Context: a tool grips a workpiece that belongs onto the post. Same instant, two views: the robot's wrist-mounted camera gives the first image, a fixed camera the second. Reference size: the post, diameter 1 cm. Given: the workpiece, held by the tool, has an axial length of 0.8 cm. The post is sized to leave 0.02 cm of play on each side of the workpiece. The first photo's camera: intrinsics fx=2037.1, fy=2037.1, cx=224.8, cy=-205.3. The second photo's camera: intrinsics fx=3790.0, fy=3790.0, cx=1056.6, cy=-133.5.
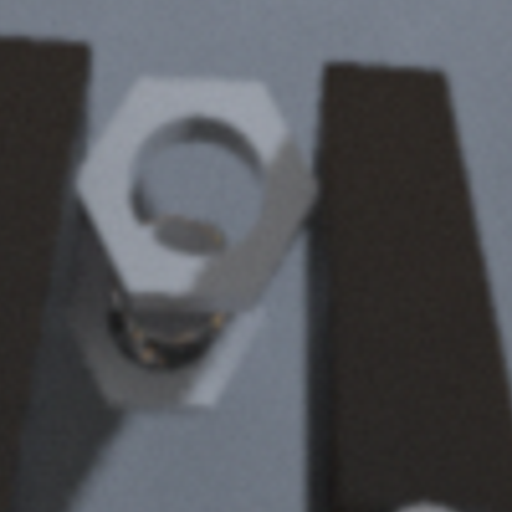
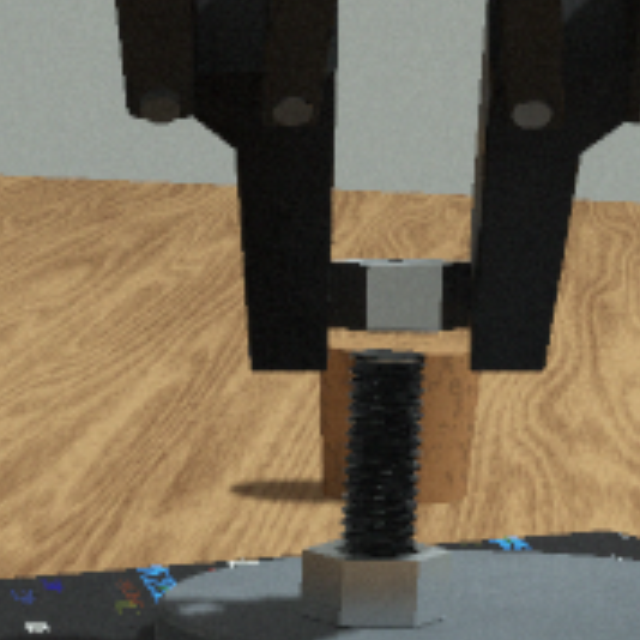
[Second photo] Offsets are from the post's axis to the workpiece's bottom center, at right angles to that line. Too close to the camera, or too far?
Too far.
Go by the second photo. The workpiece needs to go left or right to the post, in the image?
Left
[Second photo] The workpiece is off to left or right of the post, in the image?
Right
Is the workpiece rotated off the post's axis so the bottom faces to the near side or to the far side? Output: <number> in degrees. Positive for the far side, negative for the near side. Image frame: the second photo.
-3
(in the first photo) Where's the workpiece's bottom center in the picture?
x=195, y=207
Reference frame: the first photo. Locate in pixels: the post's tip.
x=172, y=278
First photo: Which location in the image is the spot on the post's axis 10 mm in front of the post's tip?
x=176, y=261
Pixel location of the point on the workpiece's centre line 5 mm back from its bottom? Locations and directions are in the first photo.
x=196, y=194
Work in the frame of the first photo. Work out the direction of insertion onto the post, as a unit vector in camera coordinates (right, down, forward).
[-0.05, 0.34, 0.94]
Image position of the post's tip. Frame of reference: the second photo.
x=388, y=353
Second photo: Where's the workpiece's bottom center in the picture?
x=399, y=328
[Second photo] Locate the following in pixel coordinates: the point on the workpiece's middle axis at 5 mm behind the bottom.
x=400, y=288
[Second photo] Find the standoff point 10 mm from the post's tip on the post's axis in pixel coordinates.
x=392, y=274
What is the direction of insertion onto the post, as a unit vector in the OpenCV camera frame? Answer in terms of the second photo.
[-0.05, 1.00, -0.03]
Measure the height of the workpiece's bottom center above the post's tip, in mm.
3 mm
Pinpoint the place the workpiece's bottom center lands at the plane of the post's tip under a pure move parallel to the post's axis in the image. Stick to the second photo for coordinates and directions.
x=398, y=349
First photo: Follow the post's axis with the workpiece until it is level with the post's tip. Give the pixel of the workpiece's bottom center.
x=194, y=212
